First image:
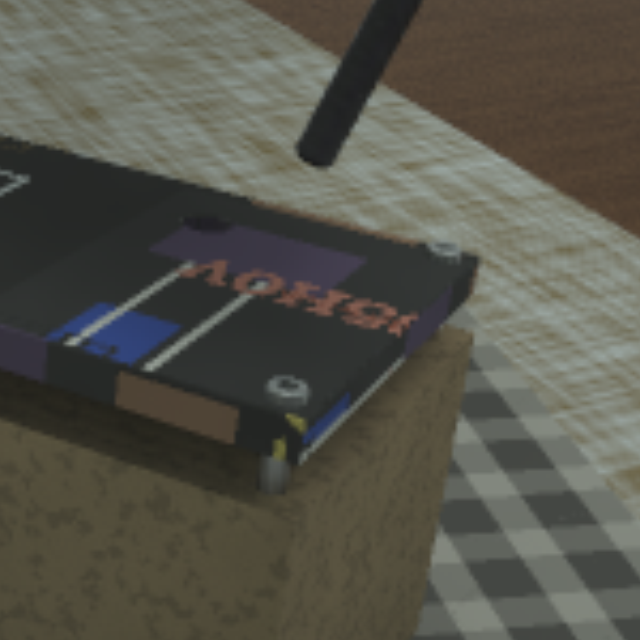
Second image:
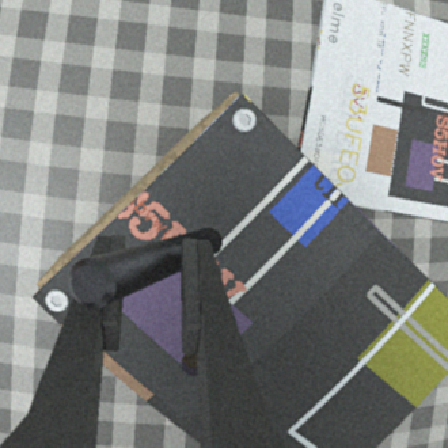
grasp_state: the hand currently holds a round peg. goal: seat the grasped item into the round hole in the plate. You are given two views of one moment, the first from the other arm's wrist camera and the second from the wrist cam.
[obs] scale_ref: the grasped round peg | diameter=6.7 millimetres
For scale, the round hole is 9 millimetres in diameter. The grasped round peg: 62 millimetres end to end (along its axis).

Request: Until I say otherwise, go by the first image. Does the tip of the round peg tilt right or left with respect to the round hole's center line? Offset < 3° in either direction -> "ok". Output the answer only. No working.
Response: left
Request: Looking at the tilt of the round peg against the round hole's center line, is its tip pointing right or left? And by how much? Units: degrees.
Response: left, 19.4°
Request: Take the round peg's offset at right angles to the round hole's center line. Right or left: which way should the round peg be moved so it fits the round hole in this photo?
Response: left
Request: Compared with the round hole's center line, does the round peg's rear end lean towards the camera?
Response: no
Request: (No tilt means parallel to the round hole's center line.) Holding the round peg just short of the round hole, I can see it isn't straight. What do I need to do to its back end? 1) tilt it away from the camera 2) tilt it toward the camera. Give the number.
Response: 2
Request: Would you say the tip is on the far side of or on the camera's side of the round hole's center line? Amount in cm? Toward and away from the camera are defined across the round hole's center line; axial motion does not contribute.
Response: camera's side, 3.9 cm
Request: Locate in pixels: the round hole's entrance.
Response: (207, 223)
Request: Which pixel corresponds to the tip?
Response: (310, 161)
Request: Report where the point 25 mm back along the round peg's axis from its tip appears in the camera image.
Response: (389, 16)
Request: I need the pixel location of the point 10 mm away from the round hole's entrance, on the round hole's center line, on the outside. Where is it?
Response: (214, 172)
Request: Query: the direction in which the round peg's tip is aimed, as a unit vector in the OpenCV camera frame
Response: [-0.40, 0.82, 0.42]
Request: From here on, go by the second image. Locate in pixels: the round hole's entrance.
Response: (196, 363)
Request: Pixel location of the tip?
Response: (209, 241)
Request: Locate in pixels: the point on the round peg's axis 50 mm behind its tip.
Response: (124, 272)
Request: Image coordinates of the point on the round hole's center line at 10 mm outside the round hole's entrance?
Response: (199, 377)
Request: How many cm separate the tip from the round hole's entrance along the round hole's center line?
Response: 2.6 cm
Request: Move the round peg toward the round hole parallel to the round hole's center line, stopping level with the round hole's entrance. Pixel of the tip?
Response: (200, 225)
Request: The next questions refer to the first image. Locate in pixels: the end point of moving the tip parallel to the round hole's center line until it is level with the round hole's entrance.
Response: (286, 313)
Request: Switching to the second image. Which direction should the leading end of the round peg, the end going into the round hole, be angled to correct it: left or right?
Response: left
